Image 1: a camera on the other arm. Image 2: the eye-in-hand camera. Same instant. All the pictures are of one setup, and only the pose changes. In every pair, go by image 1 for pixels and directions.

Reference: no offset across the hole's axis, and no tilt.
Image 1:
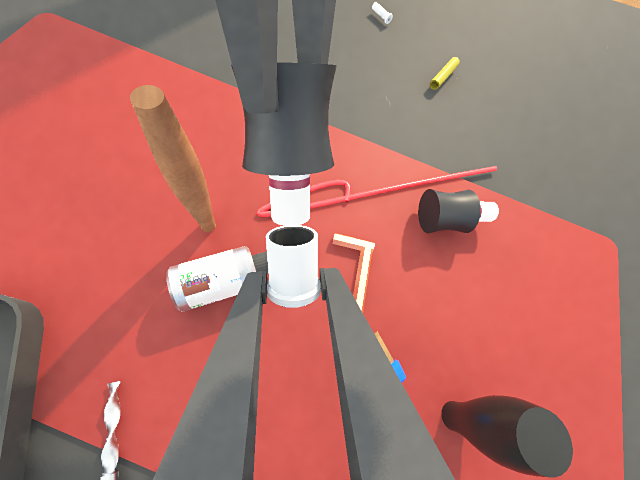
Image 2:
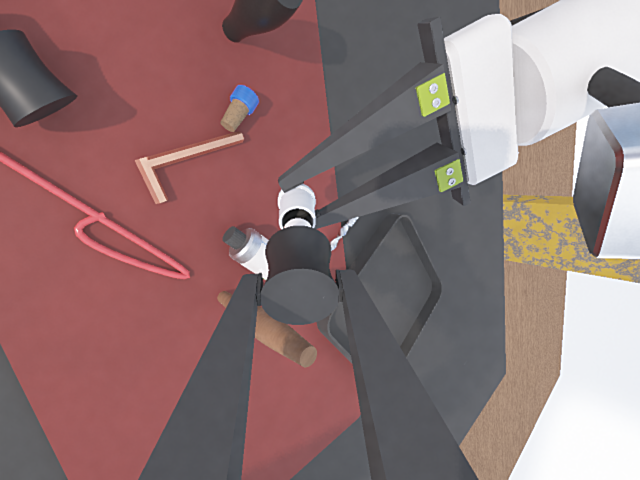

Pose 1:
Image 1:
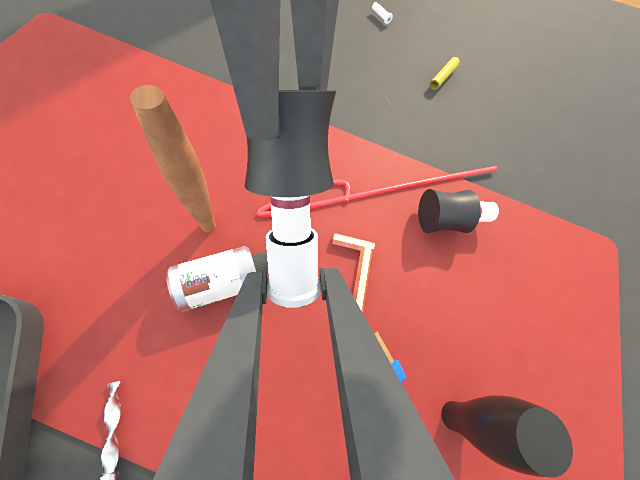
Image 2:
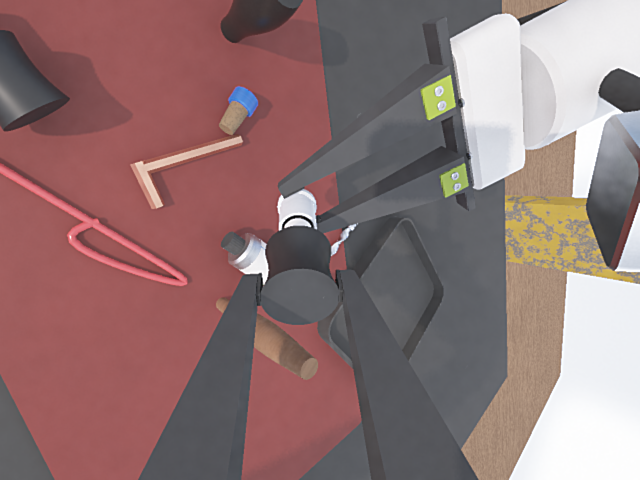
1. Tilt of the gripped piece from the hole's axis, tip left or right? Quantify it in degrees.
0°

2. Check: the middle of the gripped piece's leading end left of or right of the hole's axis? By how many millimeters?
0 mm

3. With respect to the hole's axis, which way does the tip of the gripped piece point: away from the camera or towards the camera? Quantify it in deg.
0°
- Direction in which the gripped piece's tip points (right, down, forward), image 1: [0.00, 0.89, 0.45]

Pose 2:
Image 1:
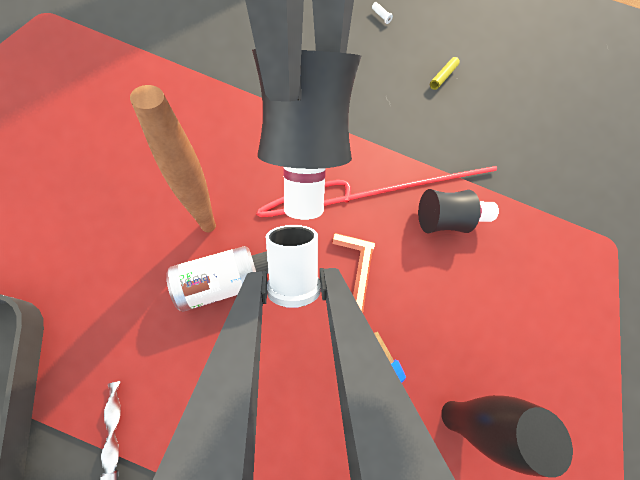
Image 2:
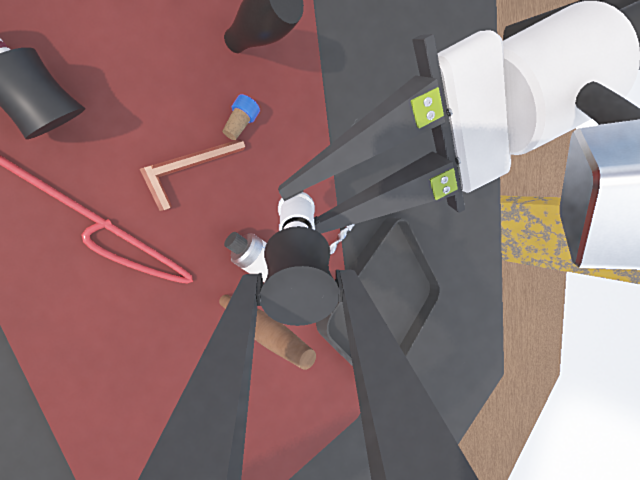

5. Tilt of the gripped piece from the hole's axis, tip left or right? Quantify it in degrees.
Left, 2°

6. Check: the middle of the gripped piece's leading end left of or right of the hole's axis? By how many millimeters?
Right, 5 mm

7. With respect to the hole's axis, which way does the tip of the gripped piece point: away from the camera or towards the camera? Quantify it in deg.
Away, 2°
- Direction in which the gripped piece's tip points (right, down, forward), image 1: [-0.05, 0.88, 0.48]

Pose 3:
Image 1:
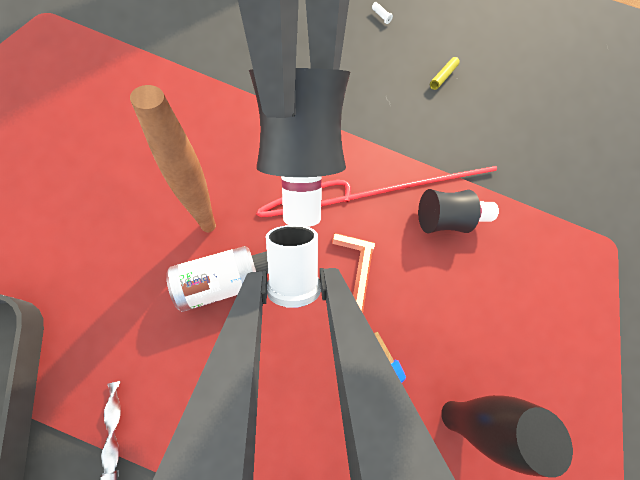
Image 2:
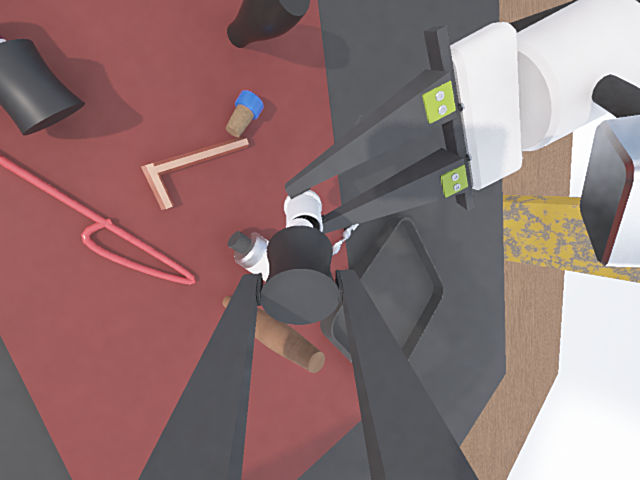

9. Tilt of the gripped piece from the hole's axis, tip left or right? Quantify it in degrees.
Left, 1°

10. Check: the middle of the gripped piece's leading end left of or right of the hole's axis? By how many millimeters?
Right, 5 mm

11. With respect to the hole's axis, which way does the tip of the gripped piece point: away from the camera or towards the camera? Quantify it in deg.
Towards, 1°
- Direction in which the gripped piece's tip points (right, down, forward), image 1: [-0.01, 0.90, 0.43]

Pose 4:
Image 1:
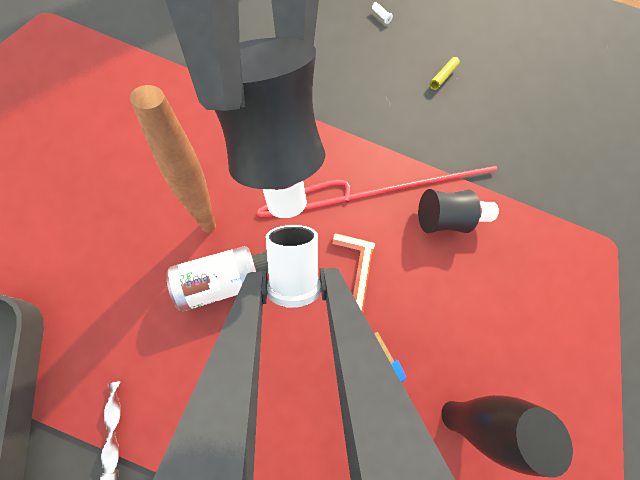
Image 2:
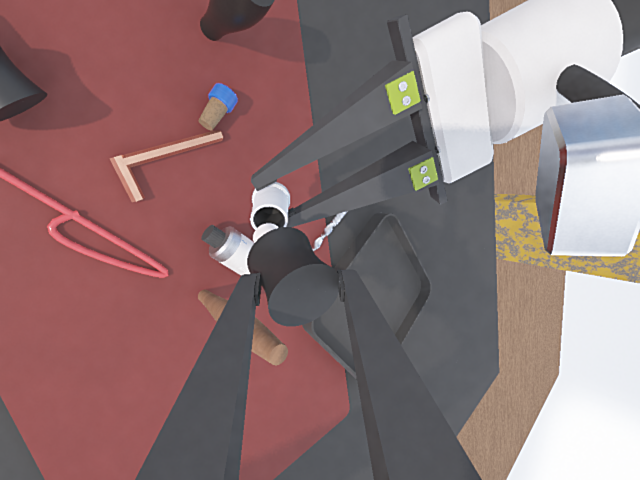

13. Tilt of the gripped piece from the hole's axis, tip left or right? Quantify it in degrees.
Right, 8°

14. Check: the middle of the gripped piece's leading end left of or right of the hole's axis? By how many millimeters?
Left, 1 mm

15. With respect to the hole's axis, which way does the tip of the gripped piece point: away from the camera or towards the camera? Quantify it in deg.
Away, 21°
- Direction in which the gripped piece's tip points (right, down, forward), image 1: [0.09, 0.67, 0.74]

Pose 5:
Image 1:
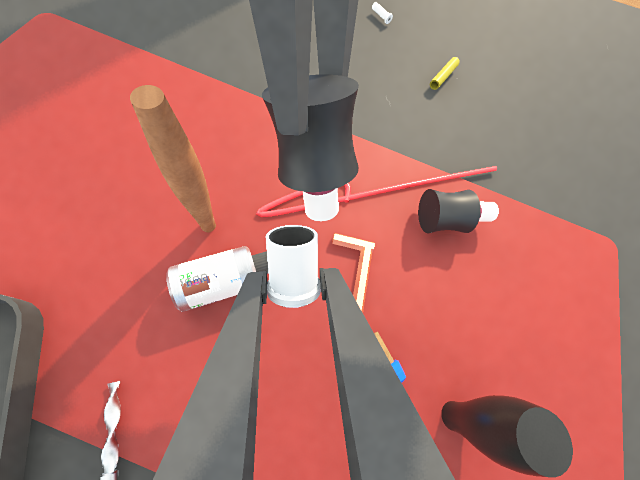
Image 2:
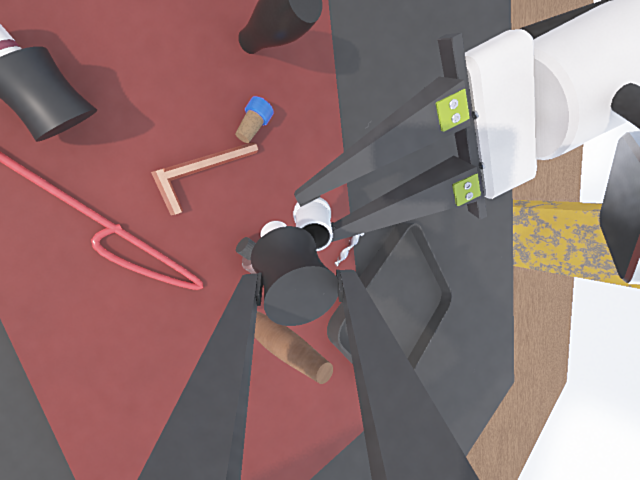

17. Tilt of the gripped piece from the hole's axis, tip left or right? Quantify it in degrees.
Right, 6°

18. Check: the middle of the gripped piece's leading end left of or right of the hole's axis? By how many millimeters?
Right, 14 mm

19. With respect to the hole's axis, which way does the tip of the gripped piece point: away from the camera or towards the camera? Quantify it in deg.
Away, 15°
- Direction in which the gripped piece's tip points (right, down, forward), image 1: [0.08, 0.74, 0.67]
